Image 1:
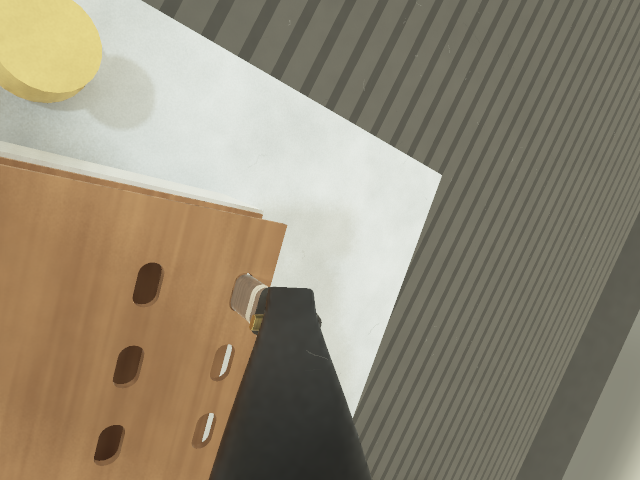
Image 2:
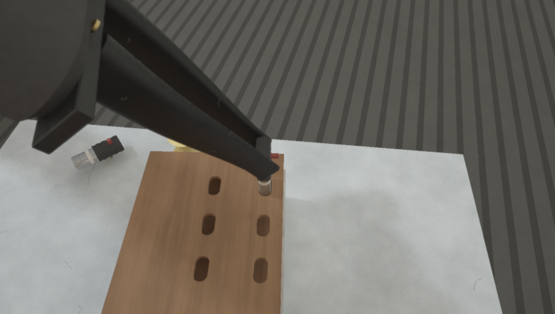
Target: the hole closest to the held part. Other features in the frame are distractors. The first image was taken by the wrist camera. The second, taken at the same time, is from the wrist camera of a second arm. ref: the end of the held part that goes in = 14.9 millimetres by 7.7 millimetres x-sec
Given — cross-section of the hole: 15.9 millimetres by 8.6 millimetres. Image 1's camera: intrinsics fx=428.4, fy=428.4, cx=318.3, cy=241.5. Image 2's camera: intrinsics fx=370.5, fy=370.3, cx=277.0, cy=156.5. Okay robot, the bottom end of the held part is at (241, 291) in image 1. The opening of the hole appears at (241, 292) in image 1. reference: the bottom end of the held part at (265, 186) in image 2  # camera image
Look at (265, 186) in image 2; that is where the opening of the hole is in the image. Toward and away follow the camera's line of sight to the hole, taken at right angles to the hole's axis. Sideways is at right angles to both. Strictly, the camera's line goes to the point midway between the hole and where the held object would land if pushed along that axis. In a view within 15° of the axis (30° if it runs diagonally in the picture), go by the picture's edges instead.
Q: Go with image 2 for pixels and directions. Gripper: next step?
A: It's lined up and straight, so slide it straight in.

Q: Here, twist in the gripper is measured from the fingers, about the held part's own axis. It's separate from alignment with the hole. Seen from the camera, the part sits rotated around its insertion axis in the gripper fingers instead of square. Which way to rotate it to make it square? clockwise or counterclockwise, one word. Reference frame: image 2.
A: counterclockwise
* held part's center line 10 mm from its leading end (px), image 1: (254, 301)
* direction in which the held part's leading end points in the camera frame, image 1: [-0.60, -0.26, 0.76]
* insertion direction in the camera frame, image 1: [-0.60, -0.26, 0.76]
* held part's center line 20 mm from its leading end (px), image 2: (264, 169)
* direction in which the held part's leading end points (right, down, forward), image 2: [0.00, 0.61, 0.80]
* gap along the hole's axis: 0.0002 m
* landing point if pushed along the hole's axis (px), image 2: (265, 186)
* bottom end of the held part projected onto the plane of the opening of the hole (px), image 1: (241, 291)
